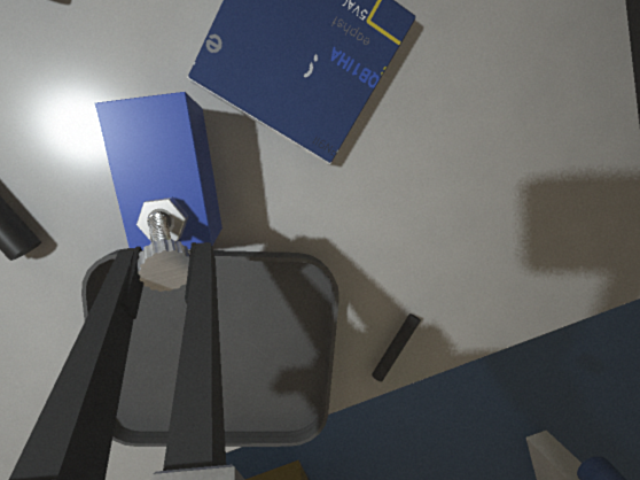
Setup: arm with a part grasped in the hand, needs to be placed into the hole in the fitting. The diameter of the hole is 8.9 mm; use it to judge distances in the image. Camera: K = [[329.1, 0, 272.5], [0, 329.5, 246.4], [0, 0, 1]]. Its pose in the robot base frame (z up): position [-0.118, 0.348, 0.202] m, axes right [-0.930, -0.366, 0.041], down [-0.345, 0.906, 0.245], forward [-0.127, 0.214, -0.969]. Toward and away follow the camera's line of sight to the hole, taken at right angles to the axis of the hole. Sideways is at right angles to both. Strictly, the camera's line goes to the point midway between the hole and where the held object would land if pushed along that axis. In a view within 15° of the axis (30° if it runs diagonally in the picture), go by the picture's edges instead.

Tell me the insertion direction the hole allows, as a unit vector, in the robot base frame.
[0.00, 0.00, -1.00]
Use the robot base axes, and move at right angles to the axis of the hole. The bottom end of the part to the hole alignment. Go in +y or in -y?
+y
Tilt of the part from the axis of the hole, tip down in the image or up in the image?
Up
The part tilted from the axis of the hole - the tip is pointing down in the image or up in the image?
Up
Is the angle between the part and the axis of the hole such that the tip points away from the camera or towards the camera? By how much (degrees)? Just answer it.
6° away
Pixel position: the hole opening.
(160, 221)
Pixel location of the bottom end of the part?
(157, 220)
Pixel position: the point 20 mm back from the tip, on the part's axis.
(162, 246)
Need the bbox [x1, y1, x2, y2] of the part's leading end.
[148, 212, 166, 227]
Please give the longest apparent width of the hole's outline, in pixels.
20
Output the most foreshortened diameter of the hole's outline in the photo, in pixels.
19
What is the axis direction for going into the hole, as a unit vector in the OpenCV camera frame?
[-0.04, -0.24, 0.97]
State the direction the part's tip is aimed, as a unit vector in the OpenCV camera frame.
[-0.36, -0.58, 0.73]
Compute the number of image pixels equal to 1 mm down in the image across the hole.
2.3
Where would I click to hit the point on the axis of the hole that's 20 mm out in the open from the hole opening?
(146, 230)
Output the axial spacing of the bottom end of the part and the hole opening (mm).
4.4
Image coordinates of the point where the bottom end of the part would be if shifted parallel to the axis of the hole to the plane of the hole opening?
(160, 218)
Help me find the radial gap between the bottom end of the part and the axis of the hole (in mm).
1.4
